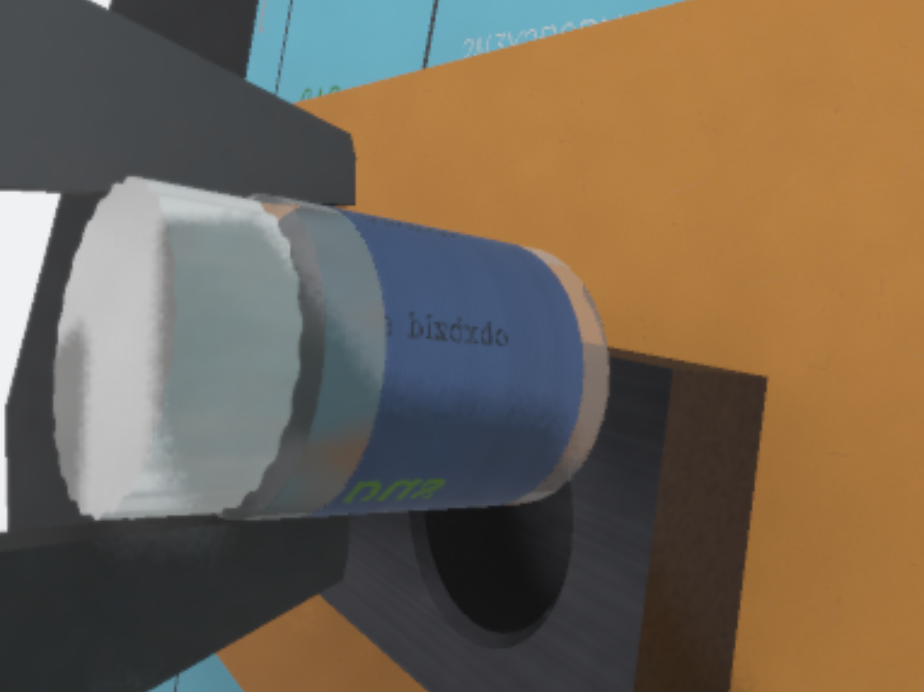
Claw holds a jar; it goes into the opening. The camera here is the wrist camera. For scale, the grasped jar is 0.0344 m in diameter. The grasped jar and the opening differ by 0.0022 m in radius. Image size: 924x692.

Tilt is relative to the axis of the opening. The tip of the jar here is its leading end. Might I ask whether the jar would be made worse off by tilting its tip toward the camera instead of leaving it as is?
No

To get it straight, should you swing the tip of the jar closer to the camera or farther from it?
closer

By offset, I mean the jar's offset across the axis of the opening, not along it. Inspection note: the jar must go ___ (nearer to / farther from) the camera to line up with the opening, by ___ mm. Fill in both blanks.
Farther from, 23 mm

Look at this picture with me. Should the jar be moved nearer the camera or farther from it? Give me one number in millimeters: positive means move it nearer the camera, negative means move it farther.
-23 mm

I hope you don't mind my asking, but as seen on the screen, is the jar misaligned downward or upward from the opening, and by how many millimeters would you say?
Upward, 19 mm

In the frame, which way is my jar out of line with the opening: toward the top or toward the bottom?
top

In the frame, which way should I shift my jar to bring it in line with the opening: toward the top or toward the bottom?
bottom
